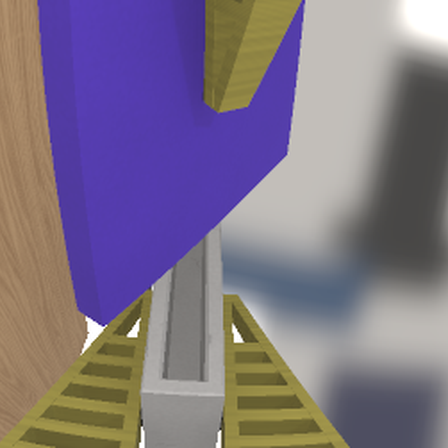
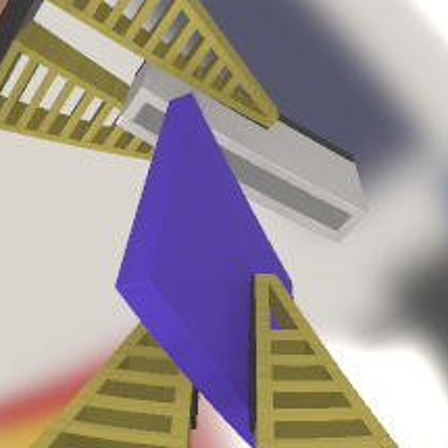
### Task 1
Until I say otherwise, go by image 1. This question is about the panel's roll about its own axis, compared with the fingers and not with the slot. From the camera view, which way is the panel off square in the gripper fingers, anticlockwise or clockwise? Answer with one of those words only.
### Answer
anticlockwise

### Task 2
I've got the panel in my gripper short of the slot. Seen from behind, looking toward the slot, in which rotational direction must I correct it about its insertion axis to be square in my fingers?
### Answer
Clockwise

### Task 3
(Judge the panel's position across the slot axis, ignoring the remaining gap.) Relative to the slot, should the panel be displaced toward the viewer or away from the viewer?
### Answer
Away from the viewer

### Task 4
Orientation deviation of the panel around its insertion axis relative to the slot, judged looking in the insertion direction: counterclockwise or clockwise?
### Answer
clockwise

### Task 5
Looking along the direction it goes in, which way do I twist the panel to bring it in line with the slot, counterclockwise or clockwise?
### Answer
Twist it 33° counterclockwise.

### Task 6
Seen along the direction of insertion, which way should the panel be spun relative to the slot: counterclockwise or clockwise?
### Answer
It should be spun counterclockwise.

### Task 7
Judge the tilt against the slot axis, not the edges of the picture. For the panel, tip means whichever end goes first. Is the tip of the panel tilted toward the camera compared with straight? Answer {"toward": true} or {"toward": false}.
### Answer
{"toward": false}

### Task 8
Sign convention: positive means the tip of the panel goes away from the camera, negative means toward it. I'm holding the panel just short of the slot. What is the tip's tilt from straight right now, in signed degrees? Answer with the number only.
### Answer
2

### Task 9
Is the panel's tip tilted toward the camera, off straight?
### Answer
No.

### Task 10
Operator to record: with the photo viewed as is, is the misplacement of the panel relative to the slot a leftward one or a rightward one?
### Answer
Rightward
